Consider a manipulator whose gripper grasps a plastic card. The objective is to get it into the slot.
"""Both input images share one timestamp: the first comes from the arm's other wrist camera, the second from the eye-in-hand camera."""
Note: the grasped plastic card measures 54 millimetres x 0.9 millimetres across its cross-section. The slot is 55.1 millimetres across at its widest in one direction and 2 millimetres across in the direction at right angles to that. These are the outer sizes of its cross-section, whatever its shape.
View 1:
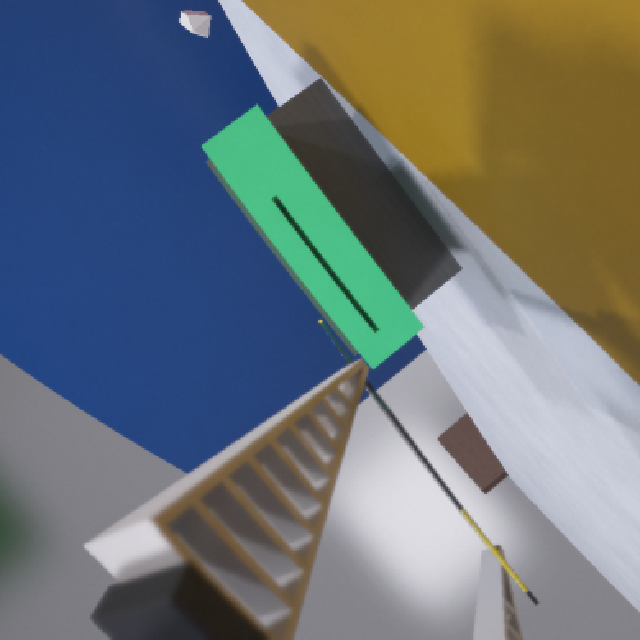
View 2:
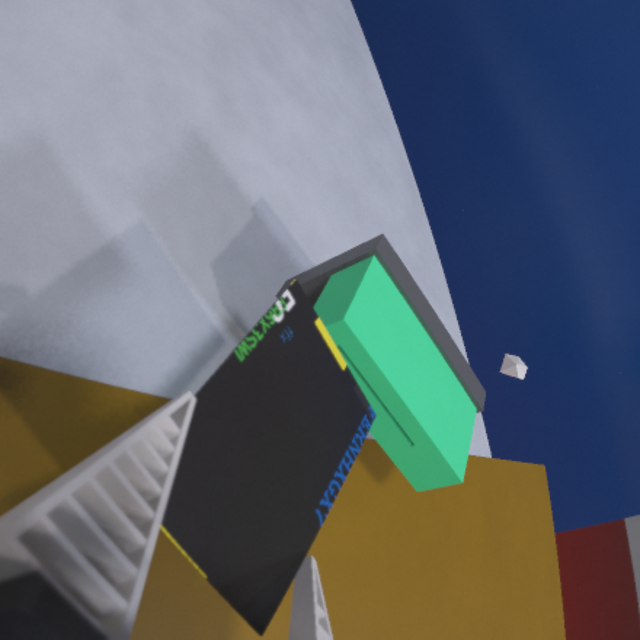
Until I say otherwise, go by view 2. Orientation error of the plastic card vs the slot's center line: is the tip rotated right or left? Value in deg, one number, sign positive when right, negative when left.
4
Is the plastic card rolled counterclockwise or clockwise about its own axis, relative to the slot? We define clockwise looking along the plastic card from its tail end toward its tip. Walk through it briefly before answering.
Across its tip, its midline runs from (297, 283) to (373, 412)
Matched to the slot, that would run from (293, 284) to (378, 411)
So it's rolled about 4° clockwise
Answer: Clockwise
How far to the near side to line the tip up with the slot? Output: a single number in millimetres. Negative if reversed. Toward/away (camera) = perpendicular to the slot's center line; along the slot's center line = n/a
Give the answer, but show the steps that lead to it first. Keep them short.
Tip at (337, 350), slot at (377, 398)
Gap along the axis ≈ 19.8 mm
Pushed straight in, it lands at (354, 314)
Its miss has a component of 69.7 px to the near side
Scale that way ≈ 2.04 px/mm
Offset = 69.7 / 2.04 = 34.2 mm
Answer: -34.2
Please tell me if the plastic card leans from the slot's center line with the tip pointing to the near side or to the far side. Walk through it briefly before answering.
If it were straight, the plastic card would be seen about 43° from end-on
It's seen about 41° from end-on
Its tail end leans 43 - 41 = 2° to the near side, so its tip points to the far side
Answer: Far side
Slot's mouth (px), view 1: (325, 265)
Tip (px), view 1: (370, 392)
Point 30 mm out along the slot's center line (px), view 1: (334, 269)
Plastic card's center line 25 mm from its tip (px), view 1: (390, 418)
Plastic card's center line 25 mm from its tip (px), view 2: (306, 400)
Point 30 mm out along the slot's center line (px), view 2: (355, 458)
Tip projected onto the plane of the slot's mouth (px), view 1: (361, 379)
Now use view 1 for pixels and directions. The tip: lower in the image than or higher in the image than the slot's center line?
Lower
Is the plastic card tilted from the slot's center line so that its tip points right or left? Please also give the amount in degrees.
Left, 4°
